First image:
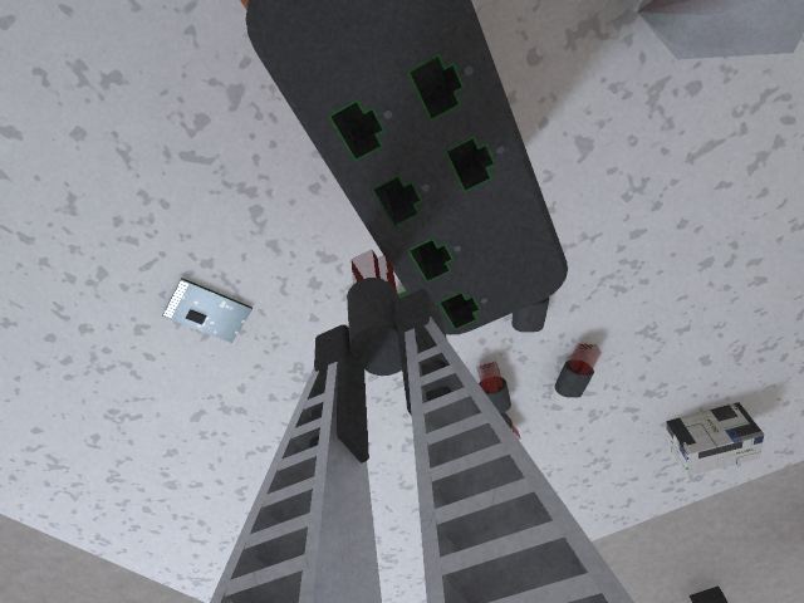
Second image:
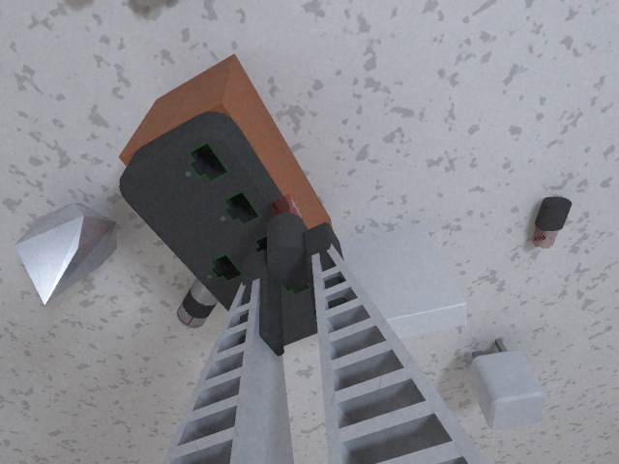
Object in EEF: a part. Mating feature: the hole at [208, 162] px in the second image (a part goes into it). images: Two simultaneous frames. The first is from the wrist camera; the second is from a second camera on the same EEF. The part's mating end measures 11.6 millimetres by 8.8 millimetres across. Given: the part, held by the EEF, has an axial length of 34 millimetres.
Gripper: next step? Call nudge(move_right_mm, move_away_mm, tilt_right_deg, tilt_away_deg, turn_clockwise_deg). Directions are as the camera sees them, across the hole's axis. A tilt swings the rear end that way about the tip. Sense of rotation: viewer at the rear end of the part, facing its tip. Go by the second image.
nudge(-28.8, -15.2, 1, 1, -1)
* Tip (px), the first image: (371, 268)
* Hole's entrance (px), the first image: (458, 311)
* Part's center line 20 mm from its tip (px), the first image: (376, 314)
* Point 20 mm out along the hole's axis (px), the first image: (471, 355)
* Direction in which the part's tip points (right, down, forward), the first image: [-0.10, -0.62, 0.78]
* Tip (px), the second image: (288, 209)
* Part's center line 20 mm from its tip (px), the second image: (289, 241)
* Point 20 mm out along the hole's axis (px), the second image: (201, 192)
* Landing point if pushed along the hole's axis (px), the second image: (287, 206)
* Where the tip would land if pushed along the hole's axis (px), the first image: (370, 264)
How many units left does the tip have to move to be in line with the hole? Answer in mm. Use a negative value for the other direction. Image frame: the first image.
-22.5
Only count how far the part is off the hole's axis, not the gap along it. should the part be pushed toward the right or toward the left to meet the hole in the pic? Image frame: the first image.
toward the right
